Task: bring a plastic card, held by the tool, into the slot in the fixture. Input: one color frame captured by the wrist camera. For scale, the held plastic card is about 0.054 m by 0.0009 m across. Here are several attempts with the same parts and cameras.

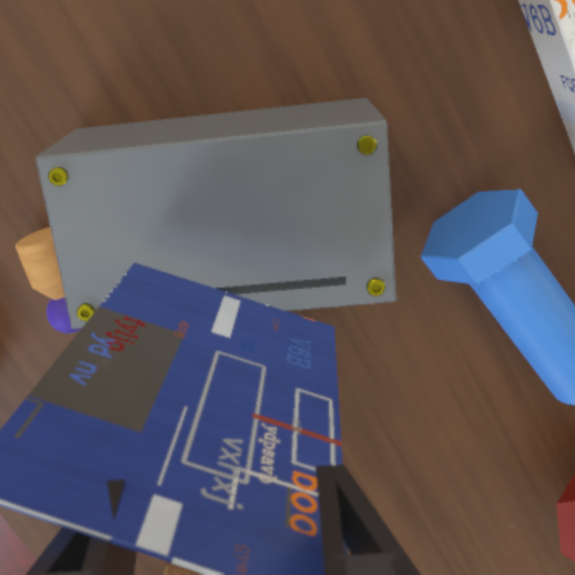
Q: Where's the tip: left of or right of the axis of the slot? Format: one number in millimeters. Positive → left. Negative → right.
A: +2.5
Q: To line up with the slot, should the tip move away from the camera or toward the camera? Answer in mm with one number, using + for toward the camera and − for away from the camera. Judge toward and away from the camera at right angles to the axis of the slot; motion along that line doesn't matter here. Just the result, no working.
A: -2.4
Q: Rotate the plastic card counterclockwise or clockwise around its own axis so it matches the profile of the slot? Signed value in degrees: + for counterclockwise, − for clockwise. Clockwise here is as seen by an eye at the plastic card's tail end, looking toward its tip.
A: +23
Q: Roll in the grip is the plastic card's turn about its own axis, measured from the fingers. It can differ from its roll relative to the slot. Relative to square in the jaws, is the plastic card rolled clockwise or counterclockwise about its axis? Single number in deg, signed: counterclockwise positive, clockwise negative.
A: -23
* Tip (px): (233, 295)
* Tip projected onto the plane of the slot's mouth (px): (235, 280)

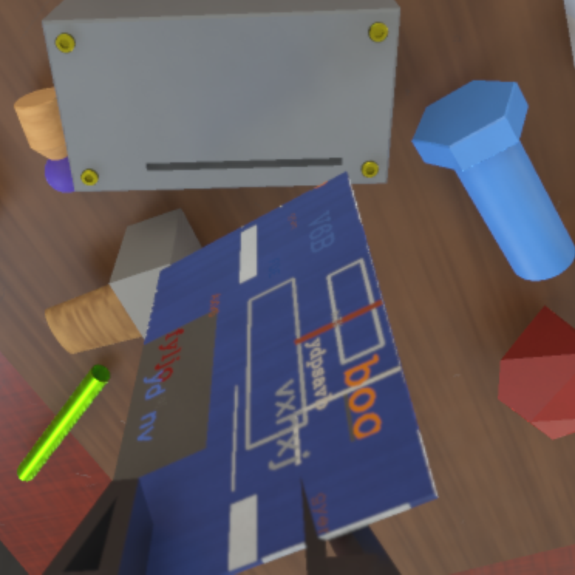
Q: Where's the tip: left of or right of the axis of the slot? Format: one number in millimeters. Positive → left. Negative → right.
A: -2.0
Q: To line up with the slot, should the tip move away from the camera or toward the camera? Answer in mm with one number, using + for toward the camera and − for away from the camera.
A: +1.7
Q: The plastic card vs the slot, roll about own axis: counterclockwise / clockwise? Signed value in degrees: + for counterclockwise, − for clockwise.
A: +30
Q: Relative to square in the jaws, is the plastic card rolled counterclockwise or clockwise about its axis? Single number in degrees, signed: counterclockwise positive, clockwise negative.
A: +25
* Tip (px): (250, 223)
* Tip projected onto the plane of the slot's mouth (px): (250, 169)

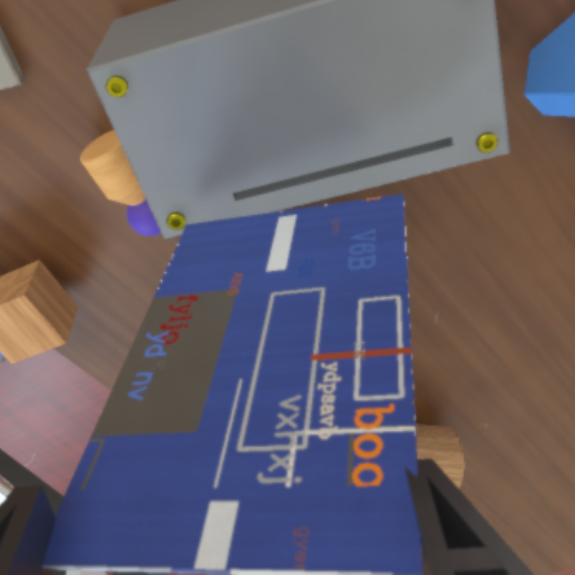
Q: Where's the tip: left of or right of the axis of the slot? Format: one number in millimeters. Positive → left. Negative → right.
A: +13.8
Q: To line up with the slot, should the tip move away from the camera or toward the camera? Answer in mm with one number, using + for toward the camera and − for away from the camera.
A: +3.4
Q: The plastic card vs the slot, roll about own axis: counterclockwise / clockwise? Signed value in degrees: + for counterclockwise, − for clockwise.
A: -1
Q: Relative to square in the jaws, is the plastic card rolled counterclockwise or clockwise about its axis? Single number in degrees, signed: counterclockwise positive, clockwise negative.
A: +9
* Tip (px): (289, 210)
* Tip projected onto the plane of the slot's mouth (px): (287, 190)

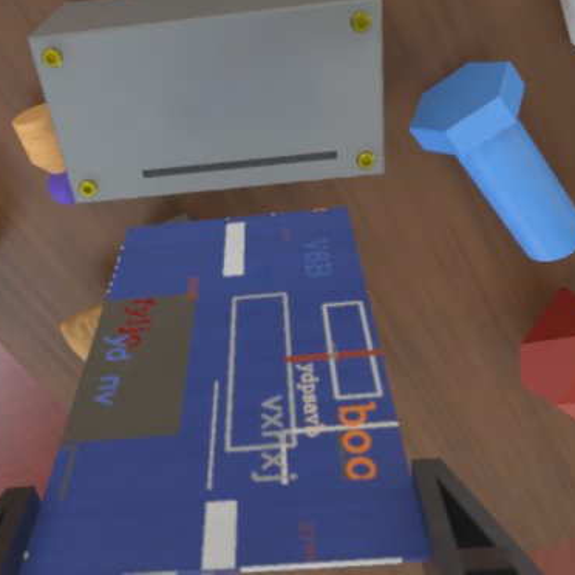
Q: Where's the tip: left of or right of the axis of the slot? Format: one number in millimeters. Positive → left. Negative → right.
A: 0.0
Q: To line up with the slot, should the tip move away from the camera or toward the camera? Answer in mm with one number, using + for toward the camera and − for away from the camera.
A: 0.0
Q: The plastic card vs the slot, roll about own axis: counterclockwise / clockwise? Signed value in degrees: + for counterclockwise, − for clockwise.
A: 0
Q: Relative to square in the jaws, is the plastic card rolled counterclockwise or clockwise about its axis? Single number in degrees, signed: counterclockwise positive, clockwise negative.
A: 0
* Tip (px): (236, 218)
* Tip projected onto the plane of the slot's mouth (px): (239, 164)

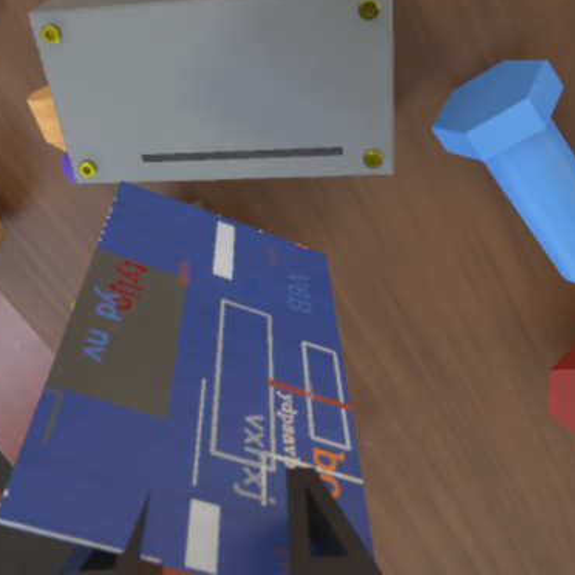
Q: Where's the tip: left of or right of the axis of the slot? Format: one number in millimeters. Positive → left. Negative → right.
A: -2.2
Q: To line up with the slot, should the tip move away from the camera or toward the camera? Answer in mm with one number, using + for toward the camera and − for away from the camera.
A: +5.5
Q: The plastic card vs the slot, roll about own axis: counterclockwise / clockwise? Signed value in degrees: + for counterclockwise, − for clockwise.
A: -30
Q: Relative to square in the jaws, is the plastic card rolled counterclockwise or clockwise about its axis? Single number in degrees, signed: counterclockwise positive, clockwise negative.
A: -30
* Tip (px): (226, 219)
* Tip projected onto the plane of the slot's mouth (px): (241, 174)

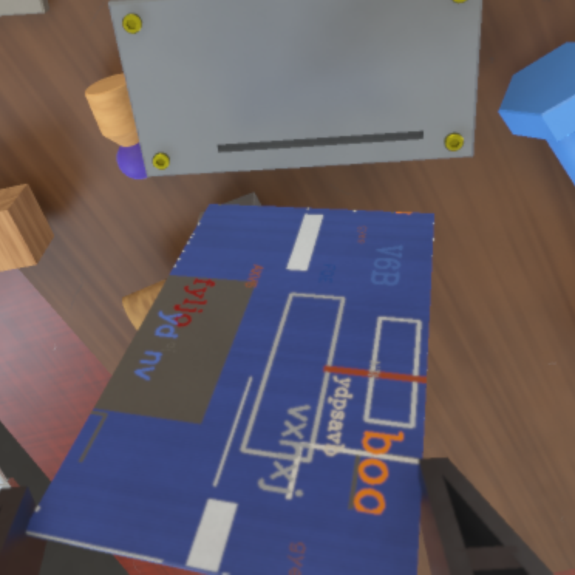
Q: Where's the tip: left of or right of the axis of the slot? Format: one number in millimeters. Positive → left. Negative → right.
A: +0.6
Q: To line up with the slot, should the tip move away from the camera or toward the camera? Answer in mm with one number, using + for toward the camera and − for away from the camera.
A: +4.5
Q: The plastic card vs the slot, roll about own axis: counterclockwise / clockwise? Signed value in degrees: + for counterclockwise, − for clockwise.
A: 0
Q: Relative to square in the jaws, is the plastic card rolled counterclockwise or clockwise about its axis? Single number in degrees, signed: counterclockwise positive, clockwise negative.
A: 0
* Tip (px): (316, 209)
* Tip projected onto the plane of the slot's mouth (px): (316, 156)

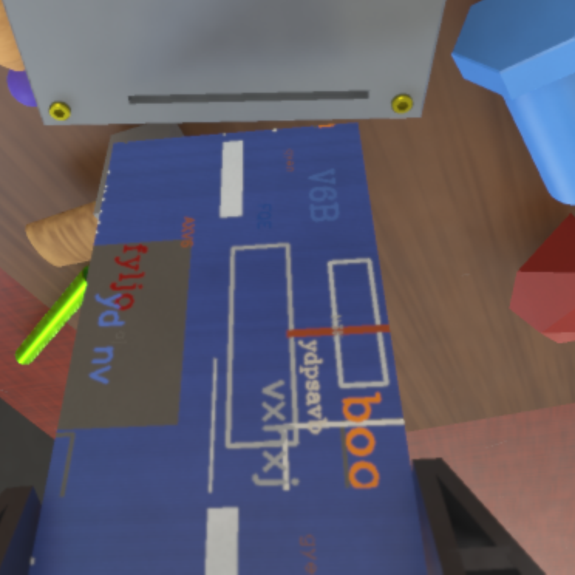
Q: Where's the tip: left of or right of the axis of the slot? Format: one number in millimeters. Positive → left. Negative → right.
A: +3.2
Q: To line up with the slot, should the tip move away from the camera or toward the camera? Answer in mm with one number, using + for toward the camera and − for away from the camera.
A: +1.1
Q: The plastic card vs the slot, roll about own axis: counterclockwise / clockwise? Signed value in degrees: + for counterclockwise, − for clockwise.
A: +5
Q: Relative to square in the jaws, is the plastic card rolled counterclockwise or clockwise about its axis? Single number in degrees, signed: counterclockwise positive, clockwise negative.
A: 0
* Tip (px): (233, 133)
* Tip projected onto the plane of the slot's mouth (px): (234, 100)
